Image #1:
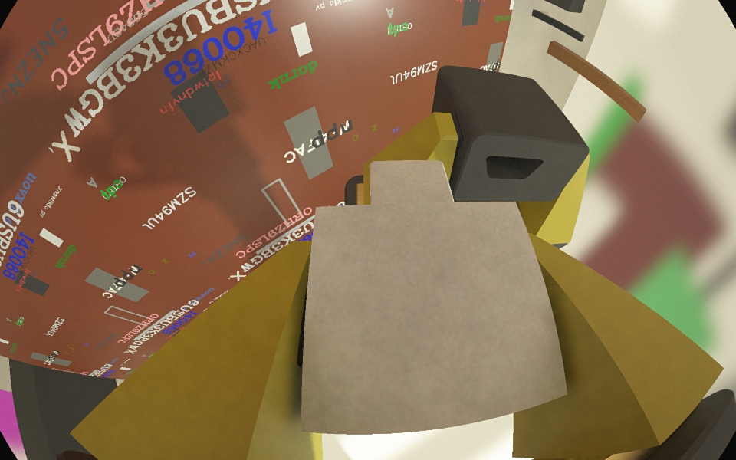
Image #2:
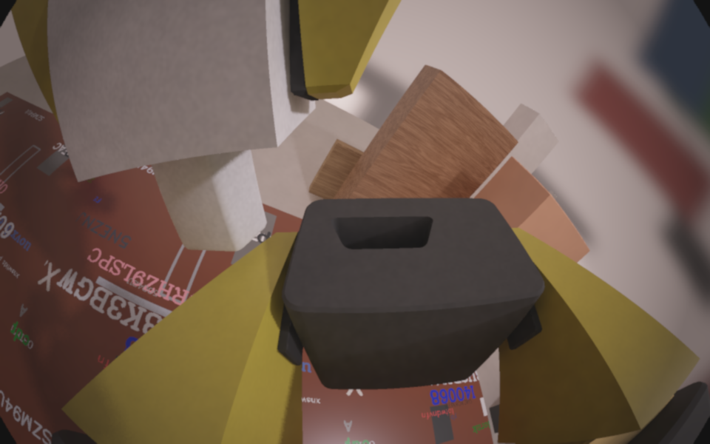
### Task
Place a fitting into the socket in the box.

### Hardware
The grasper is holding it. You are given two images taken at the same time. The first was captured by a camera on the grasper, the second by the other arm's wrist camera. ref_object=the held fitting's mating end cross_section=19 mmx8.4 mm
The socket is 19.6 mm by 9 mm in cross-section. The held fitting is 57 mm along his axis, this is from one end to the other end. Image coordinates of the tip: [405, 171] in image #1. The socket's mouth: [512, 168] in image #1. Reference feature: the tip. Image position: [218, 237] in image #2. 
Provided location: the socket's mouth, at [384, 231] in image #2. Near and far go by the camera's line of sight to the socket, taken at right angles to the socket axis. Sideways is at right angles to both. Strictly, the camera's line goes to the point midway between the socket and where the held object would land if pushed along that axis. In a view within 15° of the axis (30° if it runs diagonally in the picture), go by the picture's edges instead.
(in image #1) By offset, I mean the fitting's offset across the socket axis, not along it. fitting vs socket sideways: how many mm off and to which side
29 mm, left
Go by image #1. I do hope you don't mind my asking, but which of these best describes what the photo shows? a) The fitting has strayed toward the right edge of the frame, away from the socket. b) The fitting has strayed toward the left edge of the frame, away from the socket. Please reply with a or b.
b
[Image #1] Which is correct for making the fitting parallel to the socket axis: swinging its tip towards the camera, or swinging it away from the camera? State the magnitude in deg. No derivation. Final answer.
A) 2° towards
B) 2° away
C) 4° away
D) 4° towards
A
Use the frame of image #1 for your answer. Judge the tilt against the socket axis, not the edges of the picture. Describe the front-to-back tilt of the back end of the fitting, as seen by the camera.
Leaning toward the camera
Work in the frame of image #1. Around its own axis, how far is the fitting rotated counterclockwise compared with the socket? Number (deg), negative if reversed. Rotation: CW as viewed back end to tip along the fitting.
0
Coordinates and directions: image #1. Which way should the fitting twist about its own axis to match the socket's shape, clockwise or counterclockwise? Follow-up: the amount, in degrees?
0°
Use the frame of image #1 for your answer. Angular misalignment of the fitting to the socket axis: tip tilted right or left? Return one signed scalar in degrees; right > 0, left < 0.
-1
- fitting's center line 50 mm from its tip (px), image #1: [430, 378]
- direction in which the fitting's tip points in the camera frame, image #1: [-0.02, -0.84, 0.54]
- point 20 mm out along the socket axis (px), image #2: [388, 118]
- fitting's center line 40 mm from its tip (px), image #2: [170, 18]
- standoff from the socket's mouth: 0.000 m
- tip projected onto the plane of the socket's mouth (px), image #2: [219, 238]
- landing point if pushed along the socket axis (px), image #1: [405, 170]
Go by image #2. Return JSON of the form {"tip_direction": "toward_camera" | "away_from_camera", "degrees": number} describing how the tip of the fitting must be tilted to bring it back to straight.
{"tip_direction": "away_from_camera", "degrees": 2}
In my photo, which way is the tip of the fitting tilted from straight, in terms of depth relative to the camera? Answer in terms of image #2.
Toward the camera
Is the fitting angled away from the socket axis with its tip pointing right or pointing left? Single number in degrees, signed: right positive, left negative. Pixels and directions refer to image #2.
-1
